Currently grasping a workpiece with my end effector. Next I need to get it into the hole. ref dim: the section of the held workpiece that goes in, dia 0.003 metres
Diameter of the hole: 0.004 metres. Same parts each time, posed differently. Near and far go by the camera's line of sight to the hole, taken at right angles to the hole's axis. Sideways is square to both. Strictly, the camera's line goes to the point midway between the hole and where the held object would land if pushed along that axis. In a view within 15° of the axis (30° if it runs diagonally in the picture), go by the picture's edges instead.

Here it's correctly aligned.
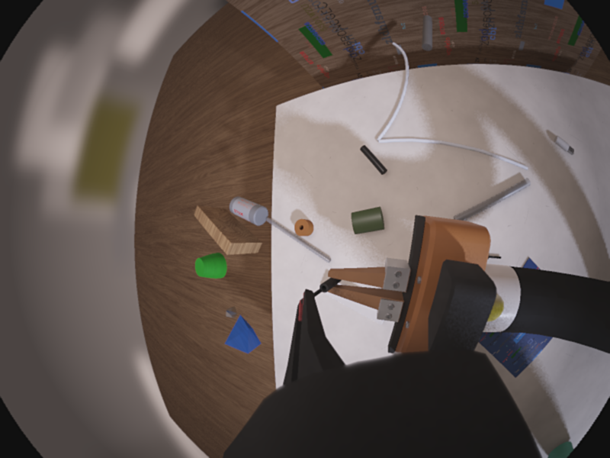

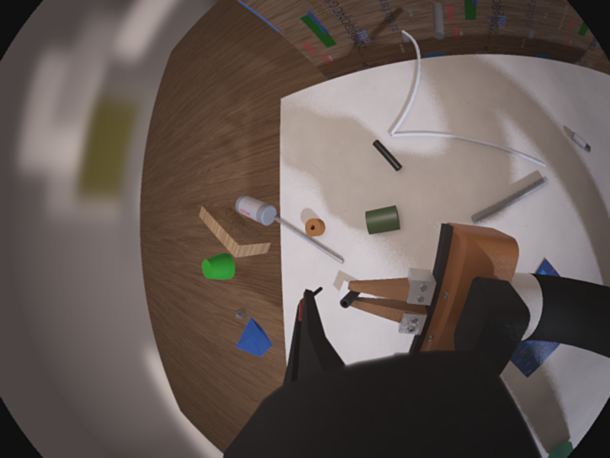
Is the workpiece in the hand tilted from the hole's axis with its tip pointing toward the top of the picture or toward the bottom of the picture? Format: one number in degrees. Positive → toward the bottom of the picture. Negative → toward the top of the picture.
-1
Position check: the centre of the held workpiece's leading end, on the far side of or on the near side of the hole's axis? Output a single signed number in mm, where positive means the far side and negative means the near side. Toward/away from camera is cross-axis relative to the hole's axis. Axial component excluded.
5.6
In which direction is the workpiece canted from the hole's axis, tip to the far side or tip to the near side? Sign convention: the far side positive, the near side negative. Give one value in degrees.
-3
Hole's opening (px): (344, 303)
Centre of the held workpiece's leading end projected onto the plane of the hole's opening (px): (321, 288)
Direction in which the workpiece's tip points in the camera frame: [0.58, -0.21, 0.79]

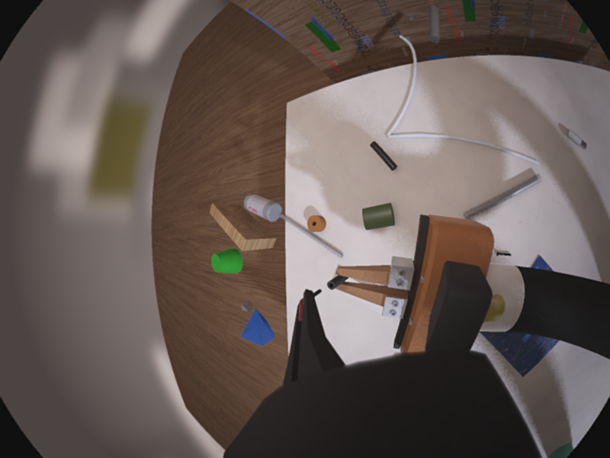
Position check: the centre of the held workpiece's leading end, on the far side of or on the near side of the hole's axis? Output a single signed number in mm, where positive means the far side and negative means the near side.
-1.0
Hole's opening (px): (331, 285)
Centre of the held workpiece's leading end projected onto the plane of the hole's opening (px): (330, 283)
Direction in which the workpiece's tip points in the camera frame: [0.54, -0.11, 0.83]

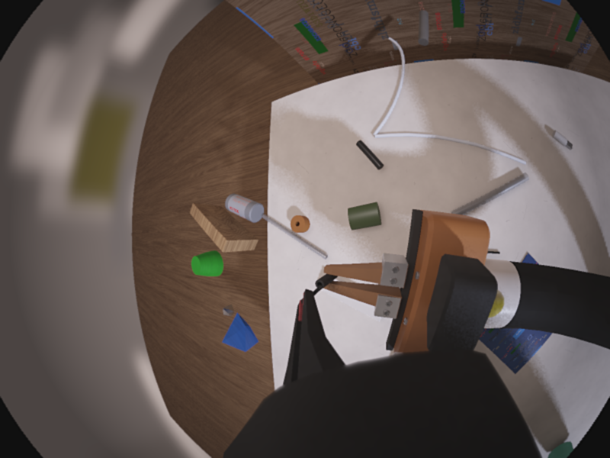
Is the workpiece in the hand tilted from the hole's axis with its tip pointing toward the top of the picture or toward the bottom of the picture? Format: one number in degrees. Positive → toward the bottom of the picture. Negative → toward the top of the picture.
-5
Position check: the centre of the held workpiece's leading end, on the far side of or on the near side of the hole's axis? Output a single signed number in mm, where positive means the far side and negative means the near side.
-0.9
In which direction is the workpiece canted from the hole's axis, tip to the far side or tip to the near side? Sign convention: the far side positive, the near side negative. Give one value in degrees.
-7
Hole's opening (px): (319, 284)
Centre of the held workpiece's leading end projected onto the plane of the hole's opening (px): (322, 286)
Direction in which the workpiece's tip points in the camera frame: [0.55, -0.27, 0.79]

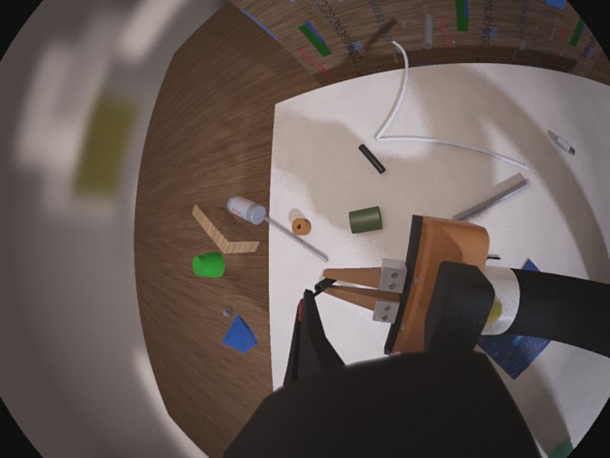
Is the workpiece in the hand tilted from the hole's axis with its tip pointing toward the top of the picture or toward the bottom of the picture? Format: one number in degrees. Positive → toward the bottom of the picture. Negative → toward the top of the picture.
1
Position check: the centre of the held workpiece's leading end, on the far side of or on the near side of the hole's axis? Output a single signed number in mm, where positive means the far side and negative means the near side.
-0.6
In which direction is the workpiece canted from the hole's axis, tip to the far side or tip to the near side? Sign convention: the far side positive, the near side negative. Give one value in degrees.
1
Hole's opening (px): (318, 288)
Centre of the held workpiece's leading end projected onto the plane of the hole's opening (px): (320, 290)
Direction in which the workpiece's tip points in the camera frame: [0.53, -0.09, 0.84]

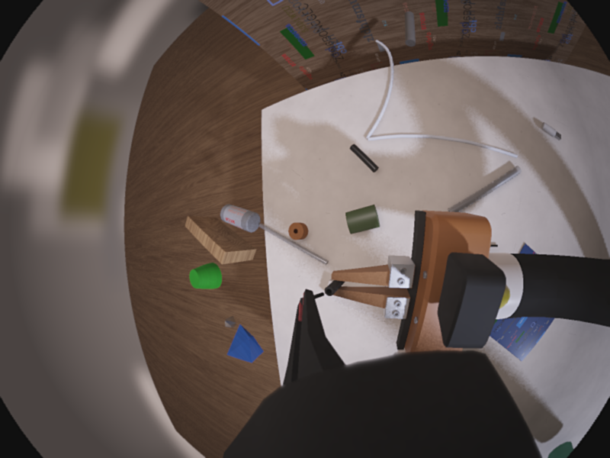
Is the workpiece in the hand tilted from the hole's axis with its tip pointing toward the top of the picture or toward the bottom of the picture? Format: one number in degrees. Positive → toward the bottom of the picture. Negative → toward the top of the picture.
14
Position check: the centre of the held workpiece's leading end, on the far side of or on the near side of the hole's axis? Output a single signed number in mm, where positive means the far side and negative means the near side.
2.2
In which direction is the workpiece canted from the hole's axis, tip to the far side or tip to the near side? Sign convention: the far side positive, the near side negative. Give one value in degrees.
-3
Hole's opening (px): (329, 291)
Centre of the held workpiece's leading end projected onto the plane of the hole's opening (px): (325, 291)
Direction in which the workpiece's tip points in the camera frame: [0.67, 0.00, 0.74]

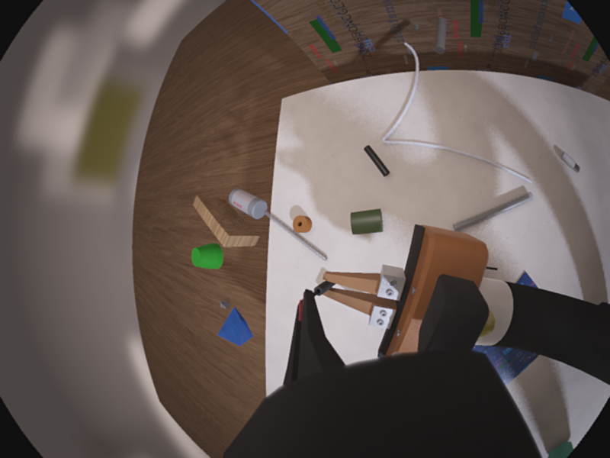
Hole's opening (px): (318, 291)
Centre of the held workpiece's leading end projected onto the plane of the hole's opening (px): (318, 291)
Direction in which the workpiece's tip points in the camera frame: [0.37, 0.00, 0.93]

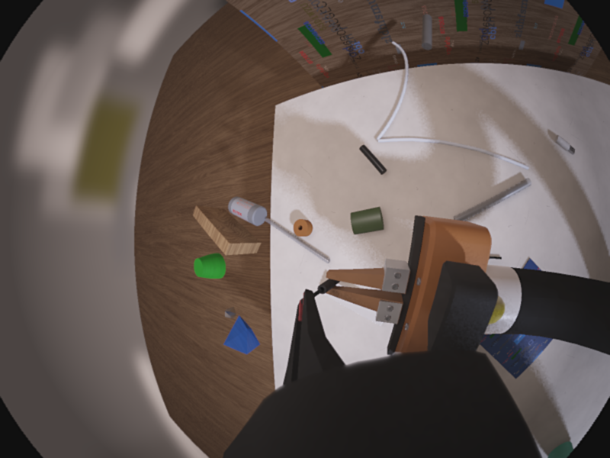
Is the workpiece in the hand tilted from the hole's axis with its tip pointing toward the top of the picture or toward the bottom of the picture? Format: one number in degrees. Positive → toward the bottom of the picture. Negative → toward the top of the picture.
0
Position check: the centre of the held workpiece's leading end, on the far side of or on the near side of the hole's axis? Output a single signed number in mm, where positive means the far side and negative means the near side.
0.0
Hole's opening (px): (321, 289)
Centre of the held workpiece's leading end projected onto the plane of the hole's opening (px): (321, 289)
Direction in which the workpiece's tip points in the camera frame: [0.54, -0.10, 0.83]
